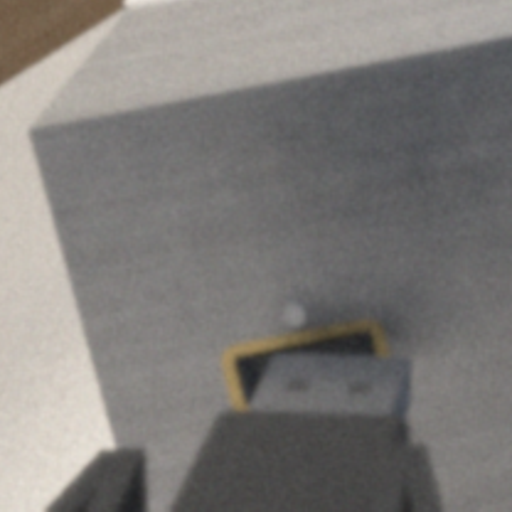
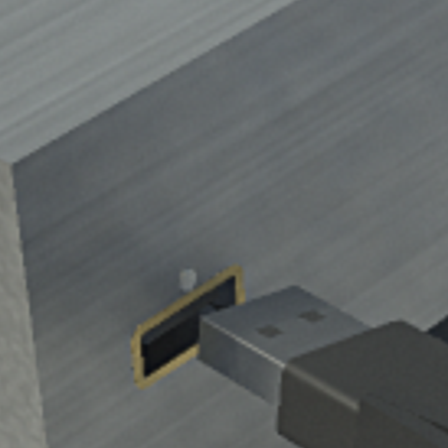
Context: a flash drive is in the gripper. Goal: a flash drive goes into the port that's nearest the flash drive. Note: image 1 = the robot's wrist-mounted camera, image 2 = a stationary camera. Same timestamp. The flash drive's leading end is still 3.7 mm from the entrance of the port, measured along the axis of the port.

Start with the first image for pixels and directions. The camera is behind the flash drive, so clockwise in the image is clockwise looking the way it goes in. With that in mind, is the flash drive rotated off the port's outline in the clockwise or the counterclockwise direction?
It's rotated off in the clockwise direction.
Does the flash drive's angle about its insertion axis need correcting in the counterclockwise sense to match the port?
Yes.
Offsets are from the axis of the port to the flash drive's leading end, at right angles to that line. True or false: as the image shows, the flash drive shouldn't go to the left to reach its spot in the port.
False
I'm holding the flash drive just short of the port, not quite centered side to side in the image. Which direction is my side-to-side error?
Rightward.
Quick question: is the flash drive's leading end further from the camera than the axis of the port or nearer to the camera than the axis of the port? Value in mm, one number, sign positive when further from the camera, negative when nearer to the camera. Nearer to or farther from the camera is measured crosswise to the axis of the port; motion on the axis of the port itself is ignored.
-1.8
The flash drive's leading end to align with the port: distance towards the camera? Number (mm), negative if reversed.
-1.8
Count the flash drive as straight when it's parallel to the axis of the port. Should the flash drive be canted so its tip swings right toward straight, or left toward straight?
Left
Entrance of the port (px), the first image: (308, 367)
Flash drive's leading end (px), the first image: (342, 378)
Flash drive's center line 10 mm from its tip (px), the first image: (319, 439)
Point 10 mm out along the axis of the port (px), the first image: (291, 426)
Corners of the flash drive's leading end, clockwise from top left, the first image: (273, 352), (411, 355), (411, 403), (274, 400)
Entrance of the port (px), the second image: (189, 326)
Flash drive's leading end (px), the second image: (245, 321)
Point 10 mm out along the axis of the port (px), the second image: (270, 368)
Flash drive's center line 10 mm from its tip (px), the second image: (322, 365)
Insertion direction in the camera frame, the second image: [-0.78, -0.41, 0.48]
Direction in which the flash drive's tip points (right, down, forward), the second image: [-0.73, -0.44, 0.53]
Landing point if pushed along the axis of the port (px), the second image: (216, 306)
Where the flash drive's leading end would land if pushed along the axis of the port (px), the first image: (347, 357)
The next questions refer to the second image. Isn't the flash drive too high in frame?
Yes
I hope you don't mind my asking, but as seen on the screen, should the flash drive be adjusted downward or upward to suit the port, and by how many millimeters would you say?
Downward, 2.8 mm
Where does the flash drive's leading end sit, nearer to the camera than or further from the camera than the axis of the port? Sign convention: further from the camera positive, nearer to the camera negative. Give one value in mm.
2.3
